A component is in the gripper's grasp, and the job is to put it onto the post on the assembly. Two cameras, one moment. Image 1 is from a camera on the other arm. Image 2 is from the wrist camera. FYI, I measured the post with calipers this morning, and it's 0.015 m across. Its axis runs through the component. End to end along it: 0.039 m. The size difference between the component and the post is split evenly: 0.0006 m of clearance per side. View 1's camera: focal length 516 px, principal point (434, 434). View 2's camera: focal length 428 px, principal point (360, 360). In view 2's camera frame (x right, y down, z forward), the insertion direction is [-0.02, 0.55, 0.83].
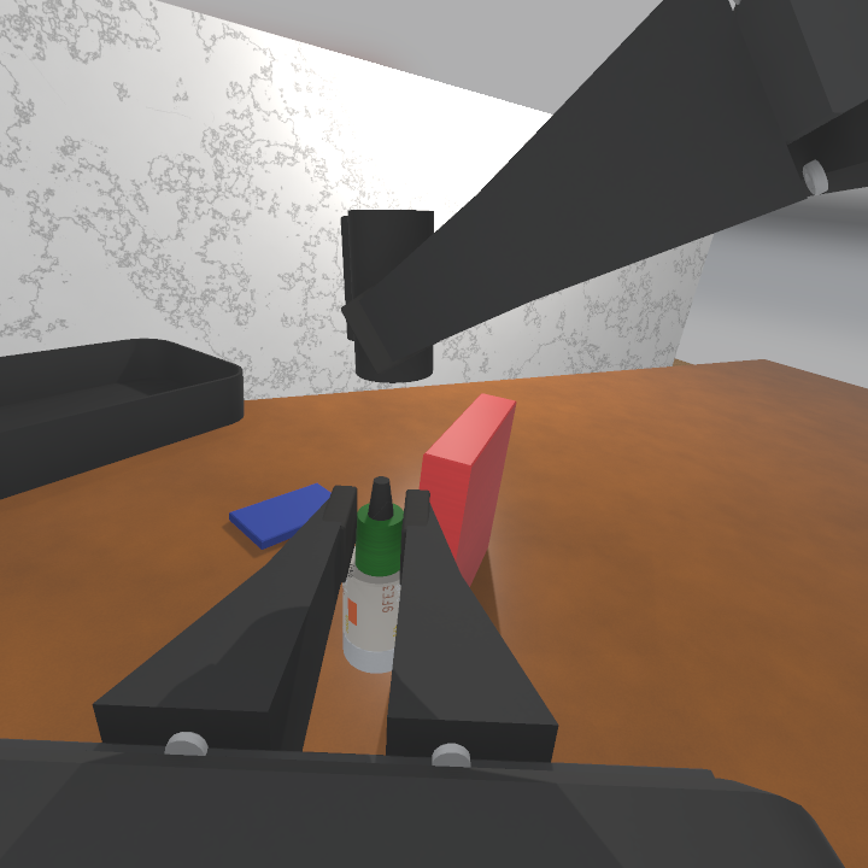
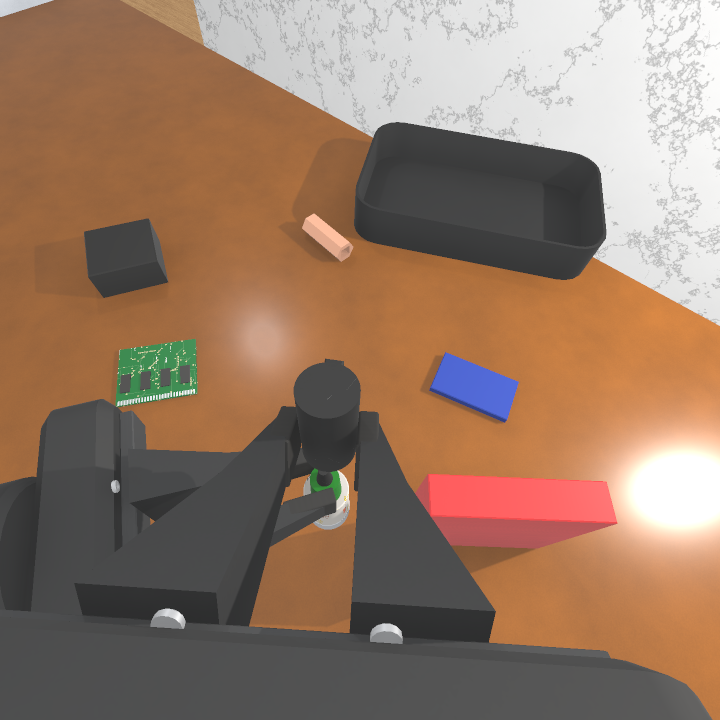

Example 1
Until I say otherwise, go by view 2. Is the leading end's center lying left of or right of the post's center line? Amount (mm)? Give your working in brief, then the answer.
Leading end at (329, 446), post at (323, 470)
Gap along the axis ≈ 30.4 mm
Pushed straight on, it lands at (332, 473)
Its miss has a component of 8.1 px right
Scale that way ≈ 2.33 px/mm
Offset = 8.1 / 2.33 = 3.5 mm
Final answer: right, 3.5 mm
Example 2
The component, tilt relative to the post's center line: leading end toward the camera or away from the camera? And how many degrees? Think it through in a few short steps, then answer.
Leading end at (329, 446)
30 mm back along its center line: (327, 404)
If it were straight, that would be at (326, 409)
The difference has a component of 4.8 px away from the camera
At about 2.83 px/mm, that's 4.8 / 2.83 = 1.7 mm
Its rear end leans asin(1.7 / 30) = 3° that way, so its leading end points toward the camera
Final answer: toward, 3 degrees
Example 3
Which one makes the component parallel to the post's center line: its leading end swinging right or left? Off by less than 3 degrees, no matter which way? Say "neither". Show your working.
Leading end at (329, 446)
30 mm back along its center line: (327, 404)
If it were straight, that would be at (326, 409)
The difference has a component of 2.5 px right
At about 3.19 px/mm, that's 2.5 / 3.19 = 0.8 mm
Its rear end leans asin(0.8 / 30) = 2° that way, so its leading end points left
Final answer: neither
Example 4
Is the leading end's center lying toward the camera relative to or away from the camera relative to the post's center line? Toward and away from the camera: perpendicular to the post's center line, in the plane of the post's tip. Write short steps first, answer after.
View 2: leading end at (329, 446), post at (323, 470)
View 1: leading end at (394, 372), post at (381, 480)
Let g be the gap along the axis, d the offset away from view 2's camera, and s the offset to the right in view 2
s ≈ 3.5 mm
In view 2 it looks 8.1 mm out along the axis: 0.33 g + 0.94 d - 0.03 s = 8.1
In view 1 it looks 28.0 mm out along the axis: 0.87 g + 0.12 d + 0.47 s = 28.0
Solving: g = 30.6 mm, d = -2.0 mm
Final answer: toward
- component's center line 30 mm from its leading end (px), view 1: (391, 251)
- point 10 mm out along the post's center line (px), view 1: (382, 447)
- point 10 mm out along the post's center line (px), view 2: (322, 462)
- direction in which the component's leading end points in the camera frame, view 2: [-0.04, 0.60, 0.80]
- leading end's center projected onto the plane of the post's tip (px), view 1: (391, 475)
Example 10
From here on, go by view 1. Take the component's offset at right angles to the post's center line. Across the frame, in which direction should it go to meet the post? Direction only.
left
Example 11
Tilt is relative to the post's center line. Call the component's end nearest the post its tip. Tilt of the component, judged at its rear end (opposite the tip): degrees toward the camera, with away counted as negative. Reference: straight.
-2°
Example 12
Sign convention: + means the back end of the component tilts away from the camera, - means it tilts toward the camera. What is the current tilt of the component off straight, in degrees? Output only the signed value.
+2
